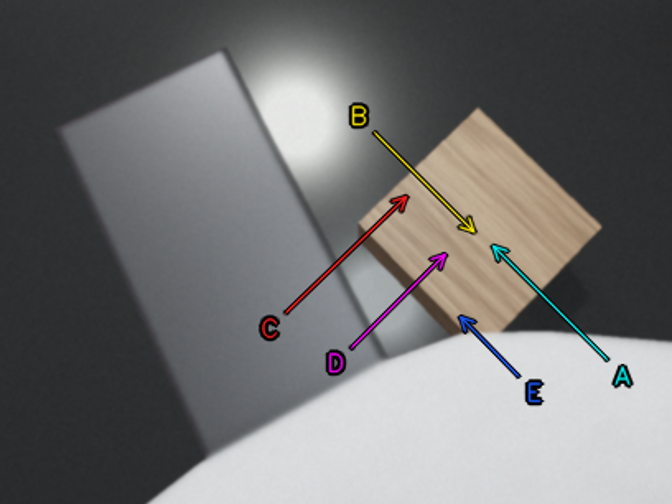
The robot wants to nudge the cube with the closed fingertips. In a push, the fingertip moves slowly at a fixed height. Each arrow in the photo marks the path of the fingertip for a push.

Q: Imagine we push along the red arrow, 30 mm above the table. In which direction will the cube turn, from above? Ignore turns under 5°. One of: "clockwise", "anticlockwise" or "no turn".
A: clockwise
